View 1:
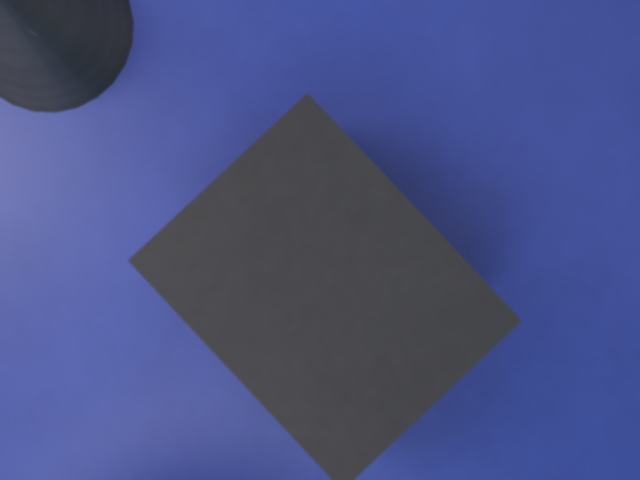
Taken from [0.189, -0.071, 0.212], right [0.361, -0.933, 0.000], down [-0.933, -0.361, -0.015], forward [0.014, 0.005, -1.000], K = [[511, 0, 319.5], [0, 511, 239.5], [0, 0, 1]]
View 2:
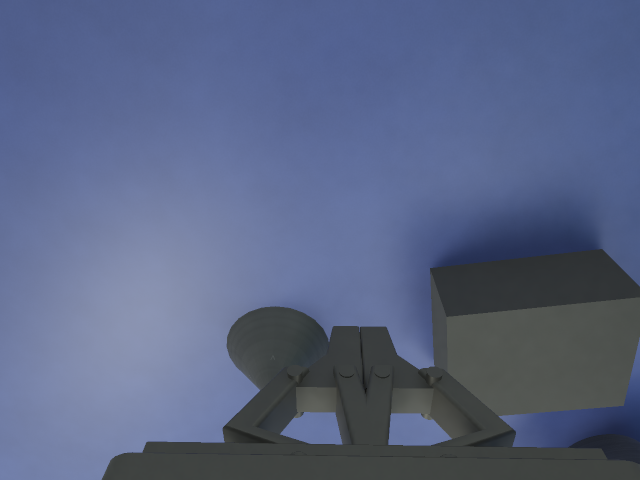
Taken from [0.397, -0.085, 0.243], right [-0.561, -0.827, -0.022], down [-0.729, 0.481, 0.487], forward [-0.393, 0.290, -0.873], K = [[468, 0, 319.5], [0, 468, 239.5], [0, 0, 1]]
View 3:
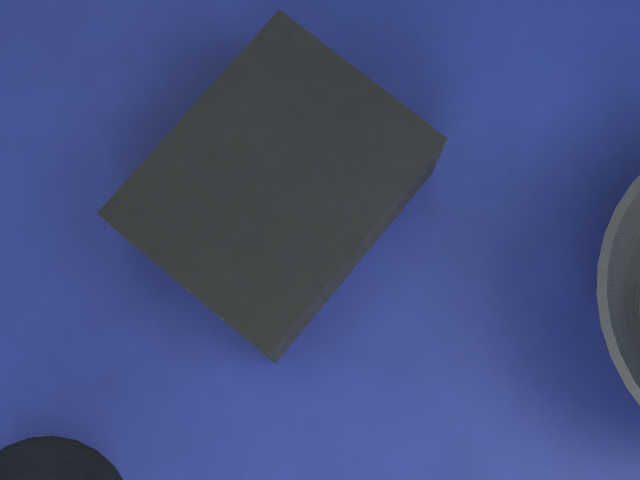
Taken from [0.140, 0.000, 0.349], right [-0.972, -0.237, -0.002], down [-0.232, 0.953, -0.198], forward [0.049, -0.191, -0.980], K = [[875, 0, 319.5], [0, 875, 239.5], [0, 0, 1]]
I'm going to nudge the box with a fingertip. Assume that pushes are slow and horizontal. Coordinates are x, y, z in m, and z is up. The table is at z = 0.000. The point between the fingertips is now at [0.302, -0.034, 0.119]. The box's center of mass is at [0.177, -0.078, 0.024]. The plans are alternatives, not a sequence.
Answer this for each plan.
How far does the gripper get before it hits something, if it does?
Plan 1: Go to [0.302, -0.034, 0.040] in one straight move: All the way
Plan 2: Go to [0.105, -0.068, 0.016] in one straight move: About 0.157 m
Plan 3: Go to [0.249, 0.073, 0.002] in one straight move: About 0.142 m
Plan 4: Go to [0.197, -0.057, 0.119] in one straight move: All the way
